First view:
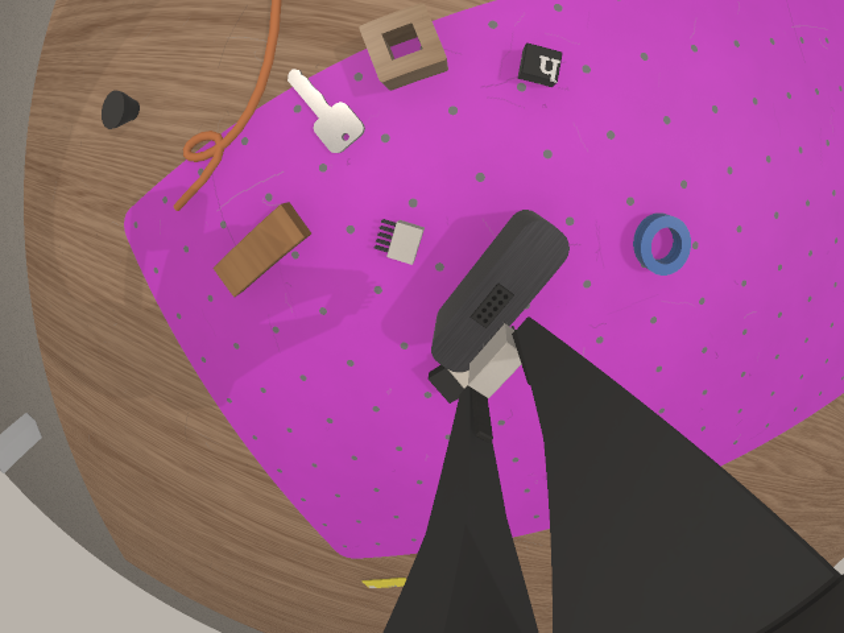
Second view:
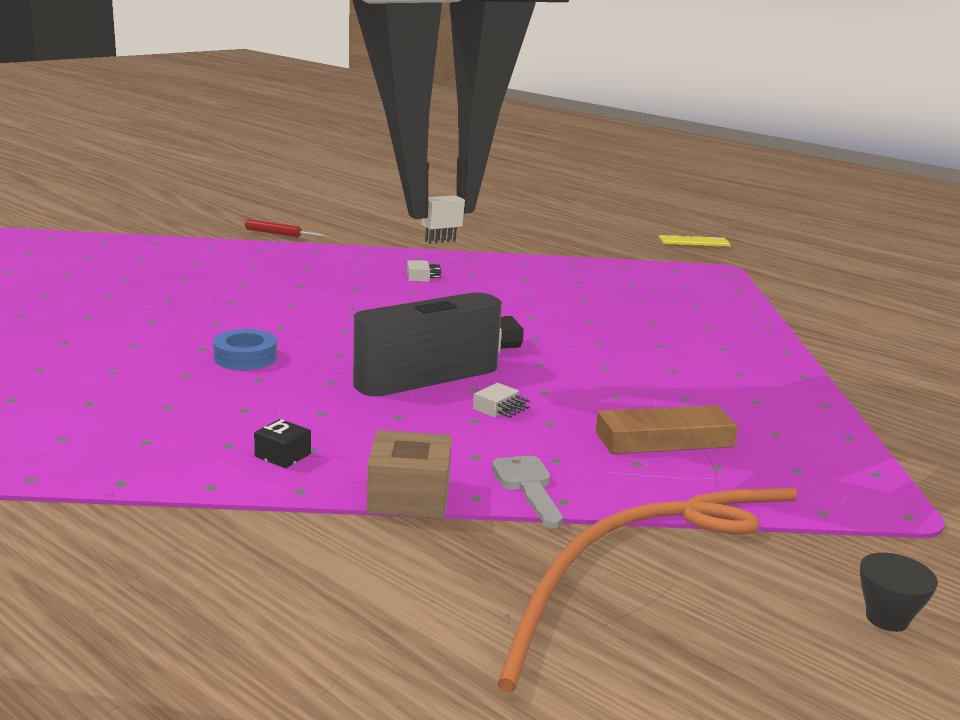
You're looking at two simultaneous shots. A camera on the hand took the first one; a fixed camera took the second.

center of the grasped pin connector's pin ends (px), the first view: (495, 339)
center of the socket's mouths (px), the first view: (492, 306)
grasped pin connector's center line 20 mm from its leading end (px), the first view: (497, 369)
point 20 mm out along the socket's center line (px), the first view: (495, 326)
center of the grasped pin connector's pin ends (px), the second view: (440, 241)
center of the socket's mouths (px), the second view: (436, 305)
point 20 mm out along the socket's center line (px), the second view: (437, 267)
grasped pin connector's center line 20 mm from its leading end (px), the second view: (444, 201)
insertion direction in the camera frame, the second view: [-0.06, 0.92, 0.39]
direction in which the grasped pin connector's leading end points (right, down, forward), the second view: [-0.10, 0.91, 0.40]
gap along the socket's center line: 33.8 mm
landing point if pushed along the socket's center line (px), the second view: (437, 306)
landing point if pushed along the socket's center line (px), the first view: (489, 304)
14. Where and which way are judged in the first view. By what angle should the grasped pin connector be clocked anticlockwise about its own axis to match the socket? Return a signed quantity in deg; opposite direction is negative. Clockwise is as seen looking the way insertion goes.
-1
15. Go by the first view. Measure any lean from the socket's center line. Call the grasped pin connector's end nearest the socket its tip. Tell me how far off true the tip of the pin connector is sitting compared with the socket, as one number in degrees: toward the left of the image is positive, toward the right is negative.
-3°
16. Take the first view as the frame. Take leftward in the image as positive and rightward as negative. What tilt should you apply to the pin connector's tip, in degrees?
3°
